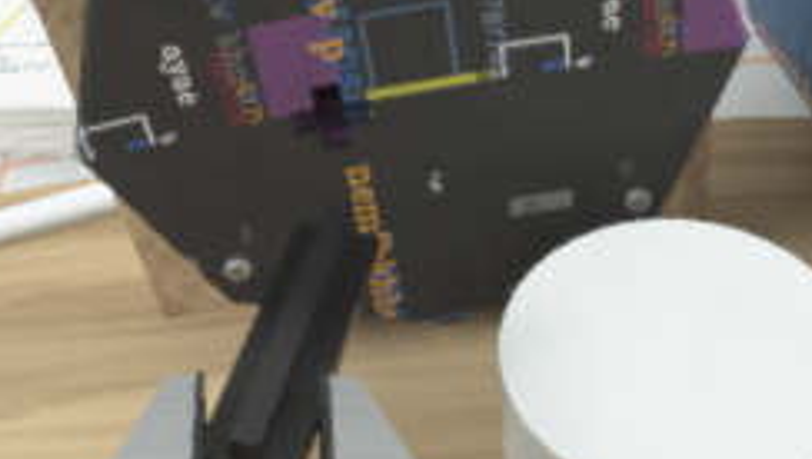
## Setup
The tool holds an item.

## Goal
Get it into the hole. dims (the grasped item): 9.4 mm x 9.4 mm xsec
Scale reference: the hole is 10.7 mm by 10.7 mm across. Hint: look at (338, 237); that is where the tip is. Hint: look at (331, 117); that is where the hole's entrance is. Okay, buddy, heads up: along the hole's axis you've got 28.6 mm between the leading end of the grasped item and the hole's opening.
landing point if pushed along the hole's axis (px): (317, 101)
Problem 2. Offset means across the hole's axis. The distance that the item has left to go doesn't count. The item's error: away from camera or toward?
Toward the camera.
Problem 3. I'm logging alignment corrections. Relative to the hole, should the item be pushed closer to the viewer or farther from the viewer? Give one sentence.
It should be pushed farther from the viewer.
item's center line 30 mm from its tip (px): (263, 427)
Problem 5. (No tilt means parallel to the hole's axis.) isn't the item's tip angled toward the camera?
no
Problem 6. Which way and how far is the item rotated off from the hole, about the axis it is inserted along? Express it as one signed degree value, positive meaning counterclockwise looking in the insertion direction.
-13°
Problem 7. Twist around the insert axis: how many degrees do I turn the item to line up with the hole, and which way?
13°, counterclockwise
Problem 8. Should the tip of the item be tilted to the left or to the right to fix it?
The tip should be tilted to the left.
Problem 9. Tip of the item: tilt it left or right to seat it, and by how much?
Left by 18°
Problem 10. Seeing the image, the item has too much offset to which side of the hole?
The left
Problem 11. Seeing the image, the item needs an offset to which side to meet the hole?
The right
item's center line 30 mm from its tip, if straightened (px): (368, 447)
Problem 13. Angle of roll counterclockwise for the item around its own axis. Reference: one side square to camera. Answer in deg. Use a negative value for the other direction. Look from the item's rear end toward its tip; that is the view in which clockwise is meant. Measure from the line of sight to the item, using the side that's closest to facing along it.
14
